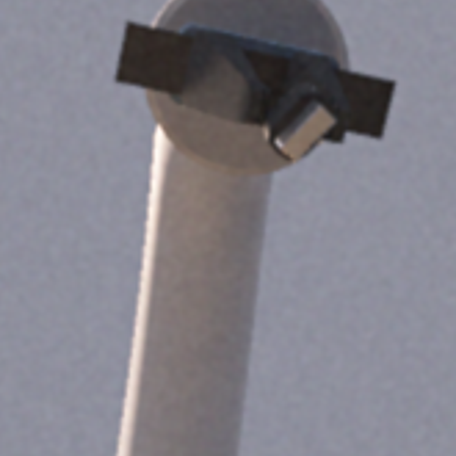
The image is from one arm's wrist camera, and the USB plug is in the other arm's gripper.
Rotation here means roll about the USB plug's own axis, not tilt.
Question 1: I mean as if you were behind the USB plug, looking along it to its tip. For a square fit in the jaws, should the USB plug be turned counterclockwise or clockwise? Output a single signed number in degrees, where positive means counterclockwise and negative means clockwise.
-31.3

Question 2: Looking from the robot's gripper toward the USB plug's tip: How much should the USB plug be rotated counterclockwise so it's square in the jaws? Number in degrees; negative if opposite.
-31.3

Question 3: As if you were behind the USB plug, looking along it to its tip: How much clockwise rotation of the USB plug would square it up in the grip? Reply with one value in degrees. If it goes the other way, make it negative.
31.3

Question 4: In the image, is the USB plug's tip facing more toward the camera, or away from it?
toward
